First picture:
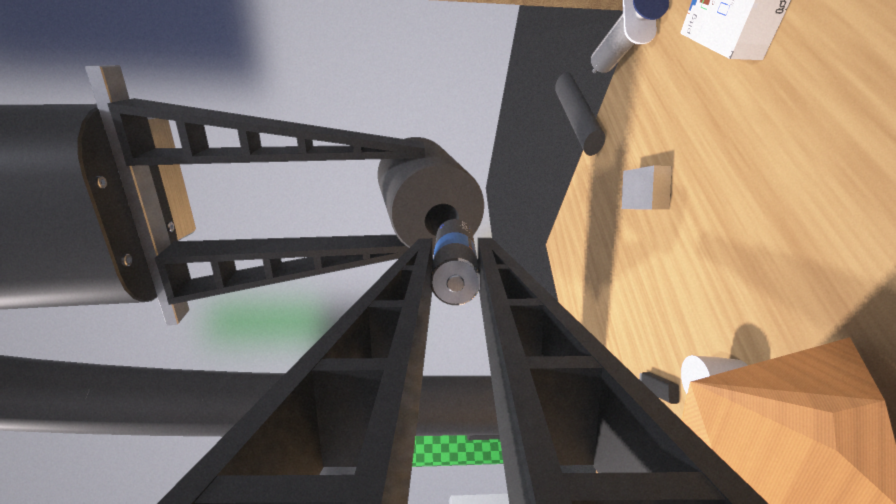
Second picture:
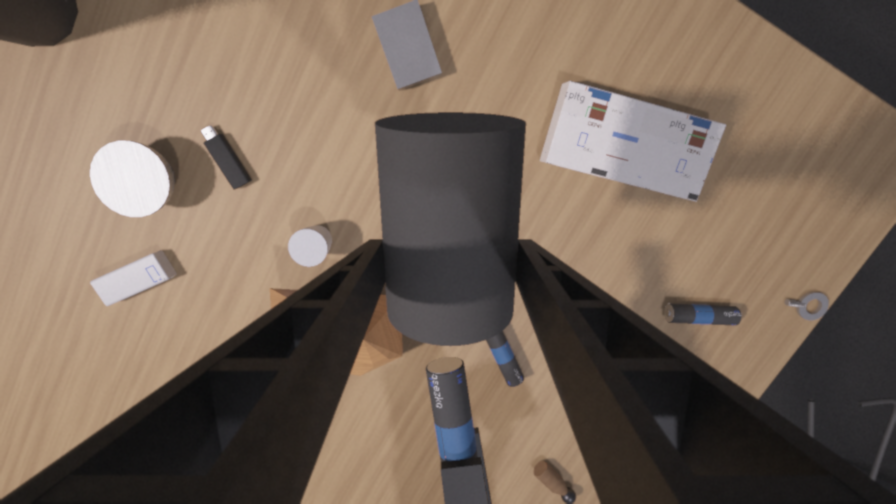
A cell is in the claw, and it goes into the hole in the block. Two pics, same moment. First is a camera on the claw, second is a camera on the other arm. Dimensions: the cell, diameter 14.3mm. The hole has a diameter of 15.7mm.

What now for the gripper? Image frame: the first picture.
Tilt the cell's rear end 13.7 degrees to the right and 8.2 degrees toward the bottom of the picture, pivoting on its tip. Move the cell 2 mm toward the bottom of the picture. Then guide it straight in.
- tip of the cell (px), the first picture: (454,236)
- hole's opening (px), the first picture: (442,220)
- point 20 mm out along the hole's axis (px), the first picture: (452,237)
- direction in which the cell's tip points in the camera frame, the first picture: [0.01, -0.27, 0.96]
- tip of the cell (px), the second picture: (444,364)
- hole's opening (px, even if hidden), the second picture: (437,307)
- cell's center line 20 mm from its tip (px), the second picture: (452,414)
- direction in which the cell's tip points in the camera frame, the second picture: [-0.14, -0.98, -0.16]
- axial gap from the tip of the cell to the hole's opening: 24 mm
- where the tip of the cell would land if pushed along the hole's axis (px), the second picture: (444,307)
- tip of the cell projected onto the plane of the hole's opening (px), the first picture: (441,215)
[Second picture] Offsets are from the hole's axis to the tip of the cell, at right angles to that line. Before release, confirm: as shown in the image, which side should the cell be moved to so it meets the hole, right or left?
Left
